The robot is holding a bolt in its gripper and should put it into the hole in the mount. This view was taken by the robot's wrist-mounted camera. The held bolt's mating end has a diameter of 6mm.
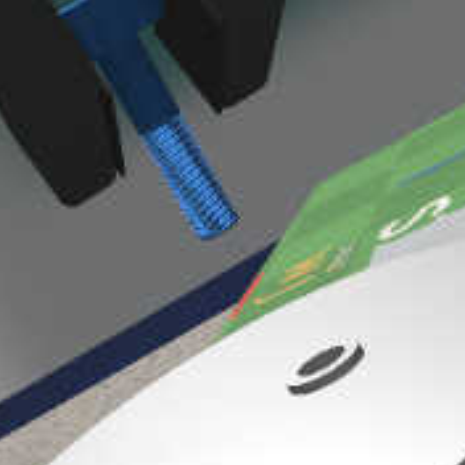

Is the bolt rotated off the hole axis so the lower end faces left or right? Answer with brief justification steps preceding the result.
Lower end at (219, 228)
30 mm back along its center line: (95, 8)
If it were straight, that would be at (89, 12)
The difference has a component of 7.1 px right
At about 8.58 px/mm, that's 7.1 / 8.58 = 0.8 mm
Its upper end leans asin(0.8 / 30) = 2° that way, so its lower end points left
Final answer: left

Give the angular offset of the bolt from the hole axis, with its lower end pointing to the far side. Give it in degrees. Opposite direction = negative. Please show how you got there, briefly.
If it were straight, the bolt would be seen about 82° from end-on
It's seen about 75° from end-on
Its upper end leans 82 - 75 = 7° to the near side, so its lower end points to the far side
Final answer: 7

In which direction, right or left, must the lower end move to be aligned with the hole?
right
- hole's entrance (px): (320, 361)
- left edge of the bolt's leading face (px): (199, 240)
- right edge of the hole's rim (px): (344, 347)
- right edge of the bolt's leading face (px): (239, 217)
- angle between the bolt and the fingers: 57 degrees
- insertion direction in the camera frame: [0.52, 0.82, 0.25]
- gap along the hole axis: 22.1 mm
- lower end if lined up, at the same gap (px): (235, 217)
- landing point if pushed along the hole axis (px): (305, 371)
